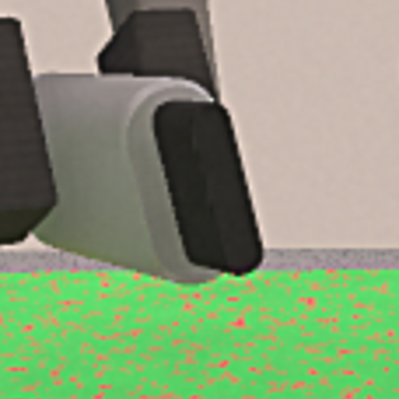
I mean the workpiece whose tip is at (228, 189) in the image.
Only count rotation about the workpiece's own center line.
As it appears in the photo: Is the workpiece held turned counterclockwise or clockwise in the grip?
Counterclockwise
